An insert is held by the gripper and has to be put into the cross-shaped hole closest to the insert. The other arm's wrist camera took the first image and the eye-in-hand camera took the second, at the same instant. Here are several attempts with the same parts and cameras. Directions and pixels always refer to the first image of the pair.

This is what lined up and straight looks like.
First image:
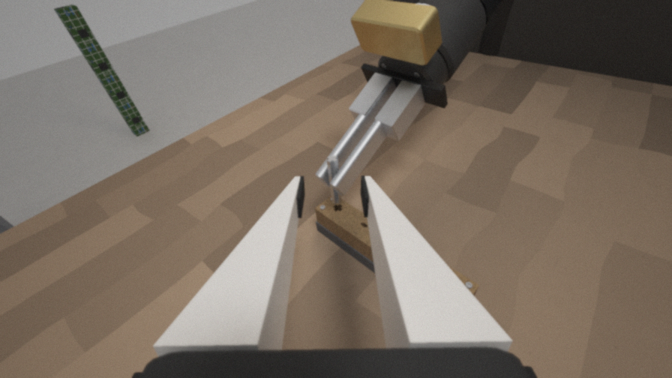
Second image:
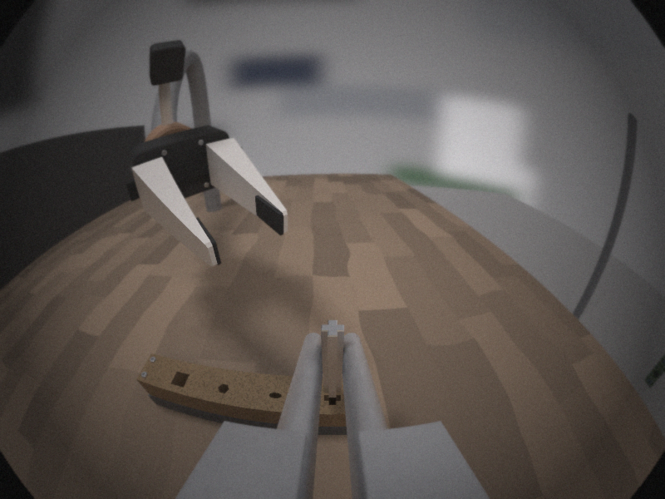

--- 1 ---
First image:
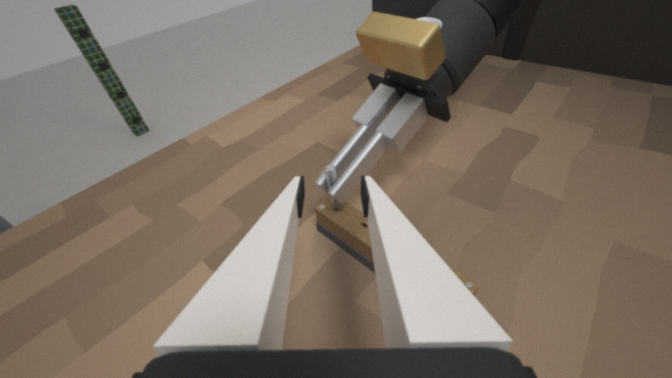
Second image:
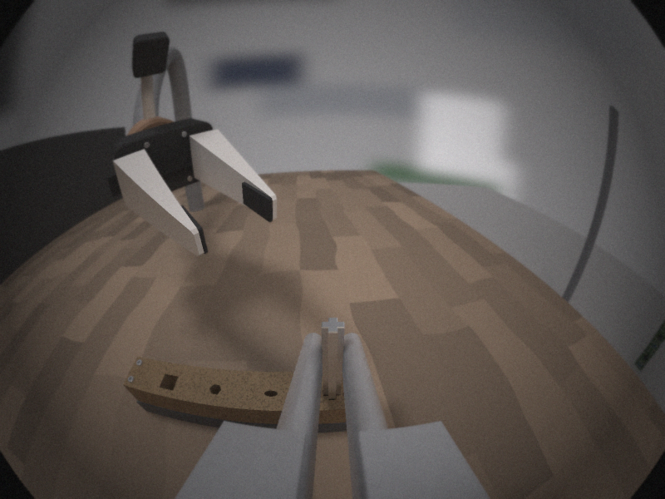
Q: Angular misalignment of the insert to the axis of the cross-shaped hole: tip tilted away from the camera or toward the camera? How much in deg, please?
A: Away, 2°
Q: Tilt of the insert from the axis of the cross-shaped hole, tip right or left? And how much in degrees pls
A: Right, 3°
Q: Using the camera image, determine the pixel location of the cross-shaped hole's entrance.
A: (337,207)
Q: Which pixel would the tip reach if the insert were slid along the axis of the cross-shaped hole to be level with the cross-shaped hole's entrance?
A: (337,207)
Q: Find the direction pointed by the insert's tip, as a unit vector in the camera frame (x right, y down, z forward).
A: [0.13, 0.70, 0.70]
